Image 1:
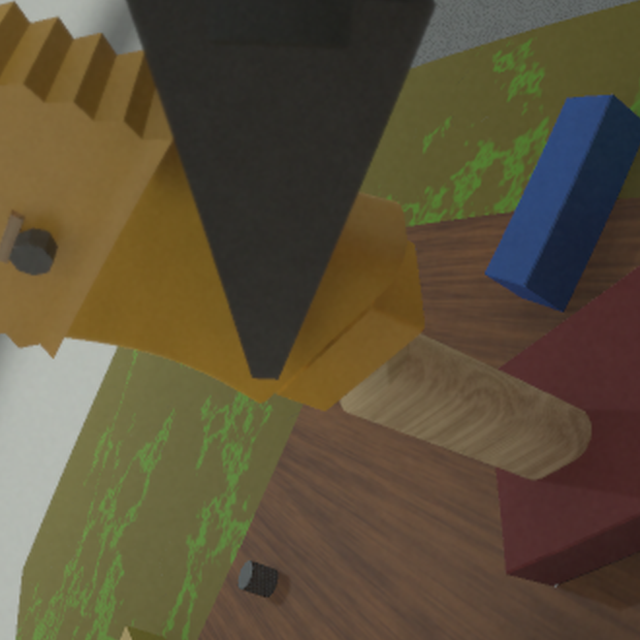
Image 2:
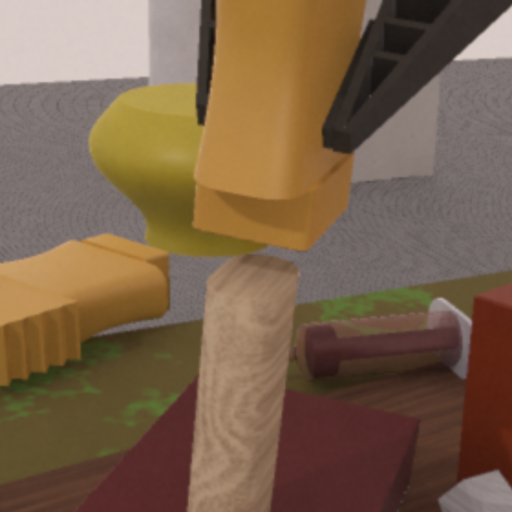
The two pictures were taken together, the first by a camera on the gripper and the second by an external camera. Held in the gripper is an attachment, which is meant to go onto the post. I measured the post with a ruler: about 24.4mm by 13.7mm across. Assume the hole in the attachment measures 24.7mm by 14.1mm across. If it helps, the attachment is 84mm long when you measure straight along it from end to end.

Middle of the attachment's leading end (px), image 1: x=368, y=329
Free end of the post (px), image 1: x=372, y=369
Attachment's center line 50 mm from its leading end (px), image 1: x=124, y=232
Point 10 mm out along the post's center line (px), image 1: x=332, y=353
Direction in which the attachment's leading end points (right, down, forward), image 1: [0.90, 0.29, 0.34]
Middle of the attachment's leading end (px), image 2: x=273, y=217
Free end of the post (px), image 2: x=254, y=275
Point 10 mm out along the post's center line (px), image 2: x=259, y=223
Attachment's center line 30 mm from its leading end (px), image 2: x=291, y=54
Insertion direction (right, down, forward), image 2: [-0.13, 0.88, 0.46]
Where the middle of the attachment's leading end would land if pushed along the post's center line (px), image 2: x=269, y=259
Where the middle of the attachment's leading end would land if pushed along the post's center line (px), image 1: x=402, y=344
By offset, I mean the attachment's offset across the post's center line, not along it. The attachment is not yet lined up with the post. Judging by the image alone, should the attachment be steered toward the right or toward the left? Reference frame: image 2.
Toward the left
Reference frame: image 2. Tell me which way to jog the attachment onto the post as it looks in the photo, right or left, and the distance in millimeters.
Left, 2.5 millimeters
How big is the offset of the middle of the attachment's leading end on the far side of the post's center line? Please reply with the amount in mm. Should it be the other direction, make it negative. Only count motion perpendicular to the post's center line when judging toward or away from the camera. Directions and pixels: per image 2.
9.8
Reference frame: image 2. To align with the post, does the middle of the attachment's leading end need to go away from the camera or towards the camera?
Towards
